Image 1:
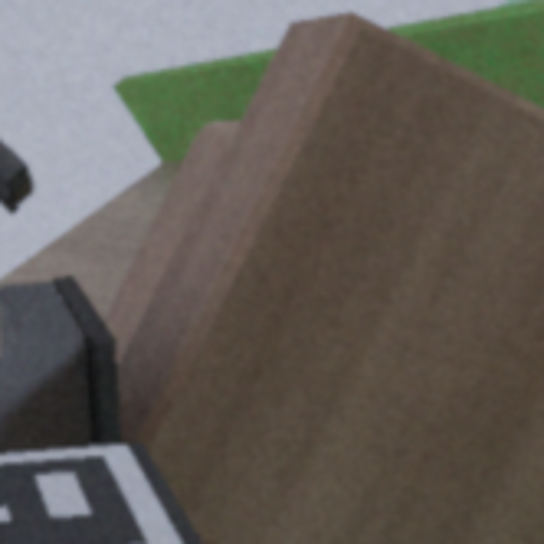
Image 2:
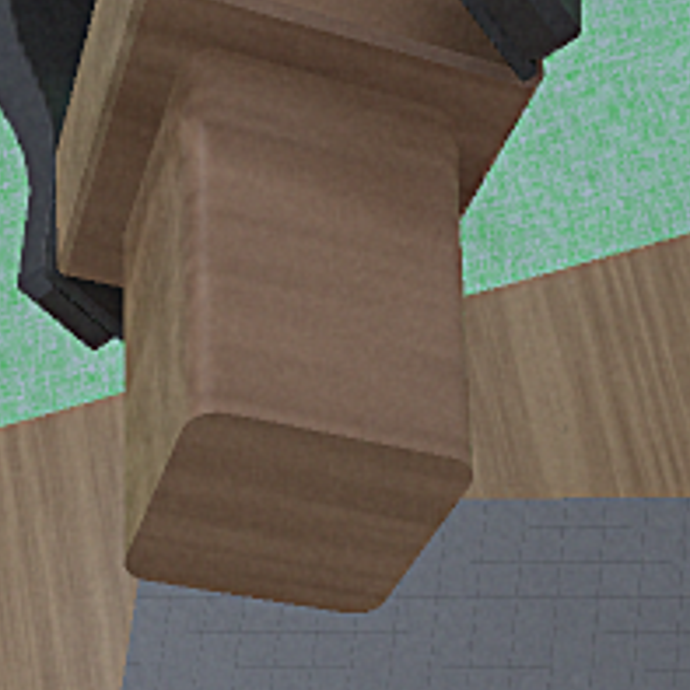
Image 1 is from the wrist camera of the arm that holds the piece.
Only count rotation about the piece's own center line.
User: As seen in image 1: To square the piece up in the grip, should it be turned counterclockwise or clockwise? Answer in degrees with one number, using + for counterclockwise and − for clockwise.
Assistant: 31
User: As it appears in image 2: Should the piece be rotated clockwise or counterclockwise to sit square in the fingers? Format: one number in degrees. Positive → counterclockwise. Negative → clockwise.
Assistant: -31
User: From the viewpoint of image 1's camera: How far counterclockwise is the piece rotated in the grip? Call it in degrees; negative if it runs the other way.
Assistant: -31
